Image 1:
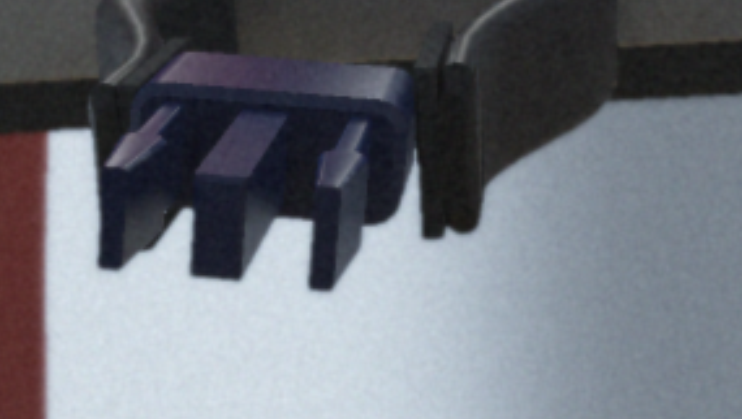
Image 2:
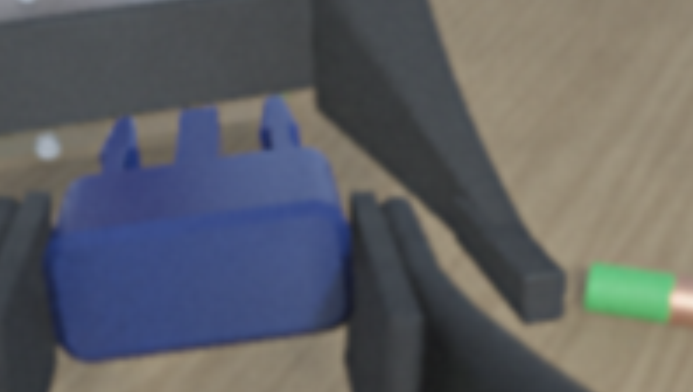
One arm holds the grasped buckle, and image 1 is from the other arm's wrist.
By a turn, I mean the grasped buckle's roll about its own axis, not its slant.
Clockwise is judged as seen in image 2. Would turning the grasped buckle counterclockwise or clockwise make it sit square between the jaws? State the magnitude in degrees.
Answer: Clockwise, 8°
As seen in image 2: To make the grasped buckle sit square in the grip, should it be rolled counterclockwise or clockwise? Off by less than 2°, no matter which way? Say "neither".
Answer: Clockwise
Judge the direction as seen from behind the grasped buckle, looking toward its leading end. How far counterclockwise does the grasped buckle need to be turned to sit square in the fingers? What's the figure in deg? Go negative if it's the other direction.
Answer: -8
